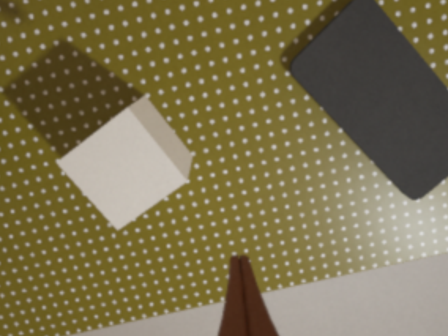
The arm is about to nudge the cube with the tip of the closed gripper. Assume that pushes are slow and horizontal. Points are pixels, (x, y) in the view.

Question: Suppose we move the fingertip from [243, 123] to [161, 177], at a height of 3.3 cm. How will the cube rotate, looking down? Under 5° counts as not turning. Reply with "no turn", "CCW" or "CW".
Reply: CW

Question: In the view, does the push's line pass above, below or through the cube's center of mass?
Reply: Below it

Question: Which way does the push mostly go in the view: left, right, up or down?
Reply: left
